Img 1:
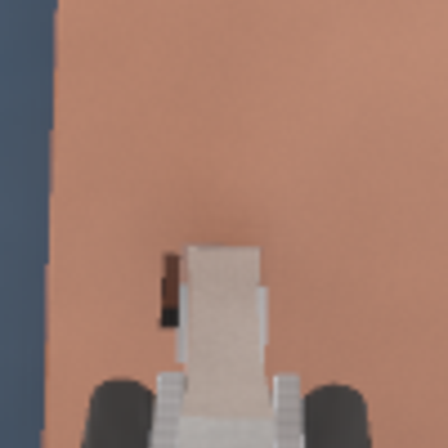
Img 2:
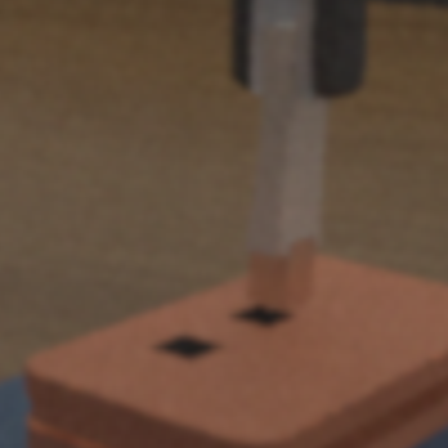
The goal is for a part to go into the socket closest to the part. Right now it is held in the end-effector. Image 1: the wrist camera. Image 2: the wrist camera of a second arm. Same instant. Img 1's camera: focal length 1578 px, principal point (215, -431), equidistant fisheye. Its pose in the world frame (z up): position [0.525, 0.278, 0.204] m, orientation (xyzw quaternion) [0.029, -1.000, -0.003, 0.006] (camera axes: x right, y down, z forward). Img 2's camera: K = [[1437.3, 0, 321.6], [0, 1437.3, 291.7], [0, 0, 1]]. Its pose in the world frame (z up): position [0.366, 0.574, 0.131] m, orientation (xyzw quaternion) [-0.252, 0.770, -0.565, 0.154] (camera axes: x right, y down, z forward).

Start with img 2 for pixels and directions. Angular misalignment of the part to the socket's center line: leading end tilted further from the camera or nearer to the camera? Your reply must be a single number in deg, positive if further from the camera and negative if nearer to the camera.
-5.1

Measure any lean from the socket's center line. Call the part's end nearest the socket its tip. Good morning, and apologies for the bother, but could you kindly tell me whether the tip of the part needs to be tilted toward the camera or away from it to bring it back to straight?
Away

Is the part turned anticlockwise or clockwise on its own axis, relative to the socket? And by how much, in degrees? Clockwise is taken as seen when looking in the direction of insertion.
anticlockwise, 1.9 deg

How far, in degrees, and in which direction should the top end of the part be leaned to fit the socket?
2.6° to the left

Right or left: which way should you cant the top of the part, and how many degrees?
Left, 2.6 degrees

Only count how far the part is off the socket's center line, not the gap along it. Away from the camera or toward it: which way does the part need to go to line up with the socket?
toward

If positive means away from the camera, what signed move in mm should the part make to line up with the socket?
-1.6 mm
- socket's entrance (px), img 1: (205, 293)
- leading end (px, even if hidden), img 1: (221, 281)
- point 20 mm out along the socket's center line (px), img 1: (206, 378)
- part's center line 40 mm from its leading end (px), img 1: (224, 434)
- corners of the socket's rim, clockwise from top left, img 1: (164, 254), (250, 258), (245, 331), (160, 327)
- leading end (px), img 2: (278, 300)
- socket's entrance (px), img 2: (262, 315)
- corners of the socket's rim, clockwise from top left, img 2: (227, 316), (257, 304), (297, 315), (267, 327)
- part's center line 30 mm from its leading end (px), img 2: (292, 146)
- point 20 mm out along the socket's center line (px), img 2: (266, 216)
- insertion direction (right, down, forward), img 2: [-0.05, 0.95, 0.31]
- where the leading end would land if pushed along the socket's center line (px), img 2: (278, 313)
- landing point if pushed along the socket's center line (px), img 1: (220, 270)
